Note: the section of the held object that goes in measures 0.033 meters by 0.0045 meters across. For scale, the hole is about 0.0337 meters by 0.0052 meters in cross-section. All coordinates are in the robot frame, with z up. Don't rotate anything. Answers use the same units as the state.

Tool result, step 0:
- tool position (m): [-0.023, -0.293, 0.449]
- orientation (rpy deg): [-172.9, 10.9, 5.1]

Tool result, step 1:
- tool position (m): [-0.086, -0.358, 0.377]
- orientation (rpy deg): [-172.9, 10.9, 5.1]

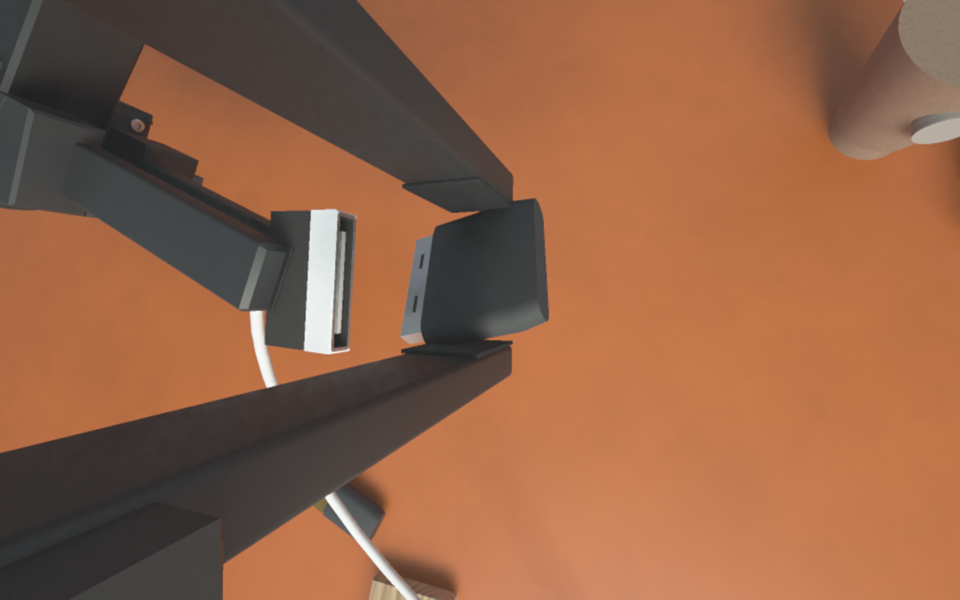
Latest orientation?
[-172.9, 10.9, 5.1]
